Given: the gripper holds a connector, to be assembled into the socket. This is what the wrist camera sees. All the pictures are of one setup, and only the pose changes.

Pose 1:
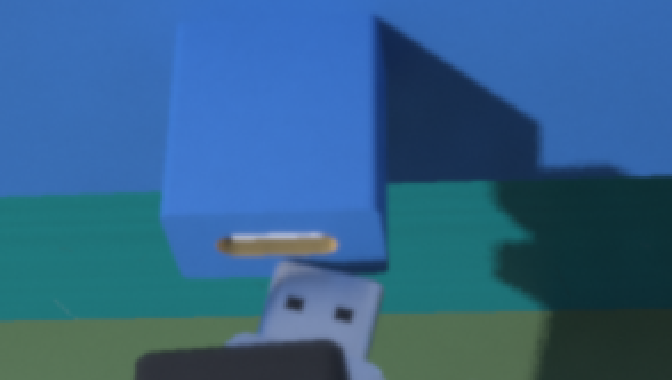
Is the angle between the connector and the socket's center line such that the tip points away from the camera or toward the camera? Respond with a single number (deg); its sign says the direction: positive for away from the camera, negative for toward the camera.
-2
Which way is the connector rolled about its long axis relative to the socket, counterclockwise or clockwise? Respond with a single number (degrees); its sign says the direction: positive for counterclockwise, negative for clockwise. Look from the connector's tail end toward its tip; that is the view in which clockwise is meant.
-4
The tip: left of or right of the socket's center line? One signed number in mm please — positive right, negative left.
4.1
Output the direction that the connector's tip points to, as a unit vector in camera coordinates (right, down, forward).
[0.27, -0.79, 0.54]
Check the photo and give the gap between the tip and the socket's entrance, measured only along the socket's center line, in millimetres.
1.0

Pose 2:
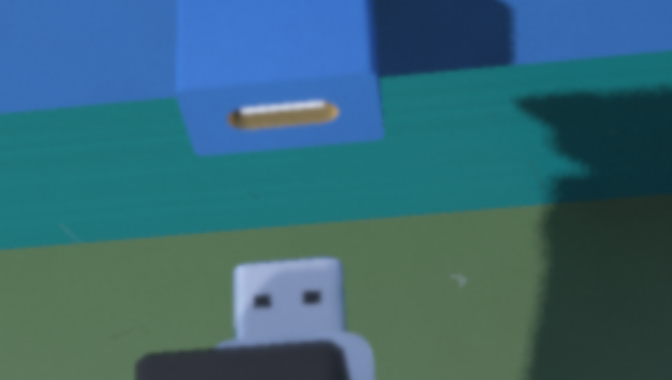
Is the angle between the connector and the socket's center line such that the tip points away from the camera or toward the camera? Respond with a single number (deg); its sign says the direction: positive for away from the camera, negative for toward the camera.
0
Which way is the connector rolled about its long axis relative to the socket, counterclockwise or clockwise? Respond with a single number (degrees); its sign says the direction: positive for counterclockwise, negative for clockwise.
0
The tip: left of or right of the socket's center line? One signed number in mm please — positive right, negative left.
0.0
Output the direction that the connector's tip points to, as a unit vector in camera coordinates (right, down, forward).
[-0.01, -0.79, 0.61]
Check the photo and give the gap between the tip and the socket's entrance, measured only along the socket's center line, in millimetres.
13.4

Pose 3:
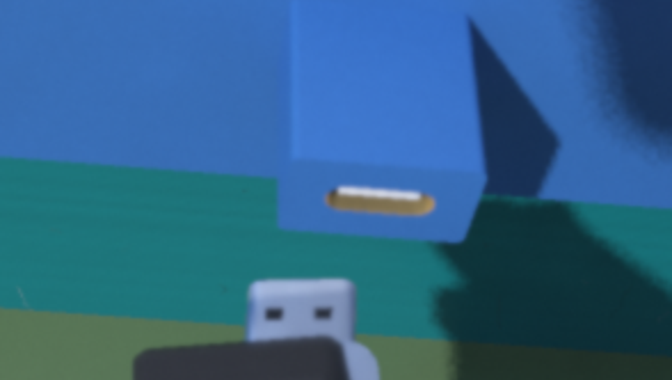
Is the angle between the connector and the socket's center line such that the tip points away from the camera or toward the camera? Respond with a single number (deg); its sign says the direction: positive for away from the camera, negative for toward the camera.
5
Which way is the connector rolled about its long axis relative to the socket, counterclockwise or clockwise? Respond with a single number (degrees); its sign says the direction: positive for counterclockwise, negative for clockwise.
15
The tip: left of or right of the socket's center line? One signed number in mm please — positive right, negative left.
-6.3
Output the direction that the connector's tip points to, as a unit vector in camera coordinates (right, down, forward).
[0.09, -0.67, 0.73]
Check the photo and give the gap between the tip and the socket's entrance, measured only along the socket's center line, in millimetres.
9.5
